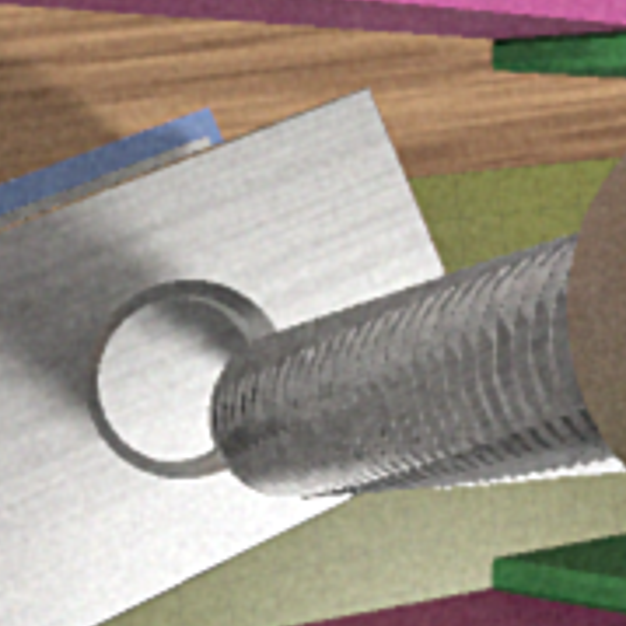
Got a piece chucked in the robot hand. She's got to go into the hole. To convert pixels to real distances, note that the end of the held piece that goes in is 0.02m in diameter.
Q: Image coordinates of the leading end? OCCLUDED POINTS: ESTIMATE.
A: (291, 415)
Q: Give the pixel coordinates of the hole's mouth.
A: (189, 379)
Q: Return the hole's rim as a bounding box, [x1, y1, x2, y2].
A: [102, 295, 272, 463]
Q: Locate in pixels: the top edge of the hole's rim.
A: (199, 296)
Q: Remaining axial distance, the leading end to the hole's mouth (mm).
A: Unclear when looking along the axis: about 2 to 30 mm. A side view would settle it.
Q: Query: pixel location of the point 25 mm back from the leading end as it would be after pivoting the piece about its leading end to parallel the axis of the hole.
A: (364, 422)
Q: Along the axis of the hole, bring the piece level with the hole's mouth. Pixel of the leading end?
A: (240, 410)
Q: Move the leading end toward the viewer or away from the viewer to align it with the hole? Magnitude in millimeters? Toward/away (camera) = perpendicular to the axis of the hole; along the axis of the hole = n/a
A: 7 mm toward
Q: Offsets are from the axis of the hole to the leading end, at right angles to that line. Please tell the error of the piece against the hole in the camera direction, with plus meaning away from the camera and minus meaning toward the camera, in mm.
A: +7 mm
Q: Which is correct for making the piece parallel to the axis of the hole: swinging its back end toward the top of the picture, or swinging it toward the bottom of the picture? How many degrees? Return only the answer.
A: 5° down
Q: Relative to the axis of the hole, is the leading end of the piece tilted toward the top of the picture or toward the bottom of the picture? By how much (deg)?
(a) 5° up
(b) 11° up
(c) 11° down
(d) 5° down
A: d
